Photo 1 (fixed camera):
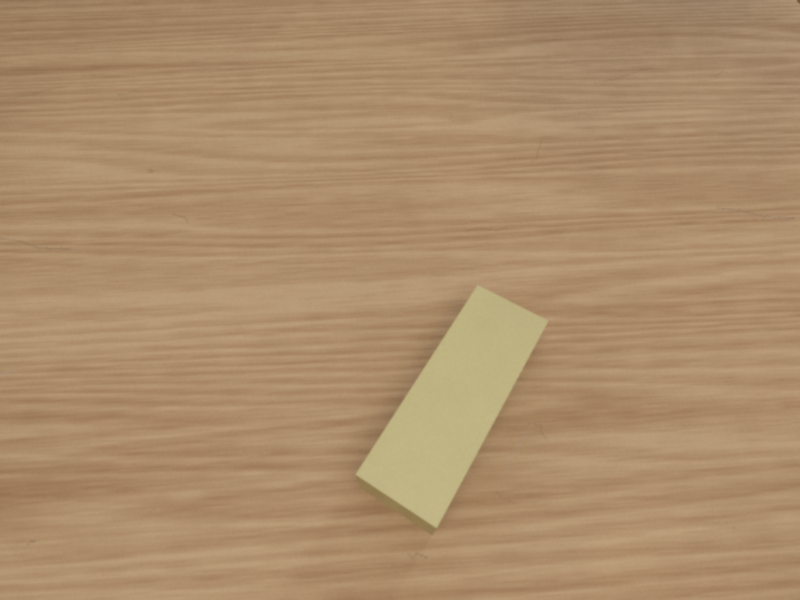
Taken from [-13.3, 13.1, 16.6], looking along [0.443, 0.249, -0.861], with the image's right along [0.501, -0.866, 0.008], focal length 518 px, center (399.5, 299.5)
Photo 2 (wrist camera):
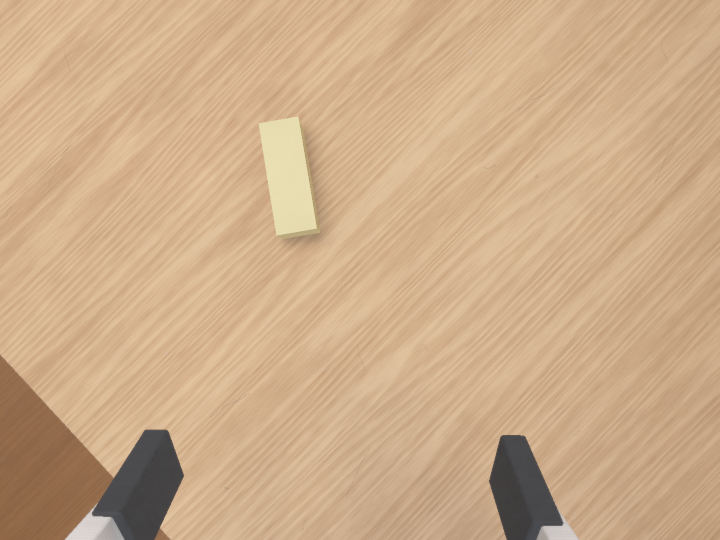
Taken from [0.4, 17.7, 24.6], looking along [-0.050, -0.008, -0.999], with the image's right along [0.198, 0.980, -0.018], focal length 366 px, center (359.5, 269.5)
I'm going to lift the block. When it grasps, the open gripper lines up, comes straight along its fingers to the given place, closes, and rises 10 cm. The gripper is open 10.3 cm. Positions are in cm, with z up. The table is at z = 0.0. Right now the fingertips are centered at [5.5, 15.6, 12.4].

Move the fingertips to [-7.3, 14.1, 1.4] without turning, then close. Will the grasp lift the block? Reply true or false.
true

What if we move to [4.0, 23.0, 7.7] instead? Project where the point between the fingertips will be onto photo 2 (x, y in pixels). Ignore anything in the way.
[495, 341]

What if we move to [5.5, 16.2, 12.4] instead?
[353, 452]

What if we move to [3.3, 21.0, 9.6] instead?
[462, 342]

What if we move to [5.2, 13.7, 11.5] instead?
[284, 445]

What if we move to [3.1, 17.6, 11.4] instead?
[379, 362]

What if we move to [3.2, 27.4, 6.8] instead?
[576, 305]

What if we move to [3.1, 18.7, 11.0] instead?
[407, 354]

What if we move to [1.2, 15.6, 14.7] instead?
[295, 334]
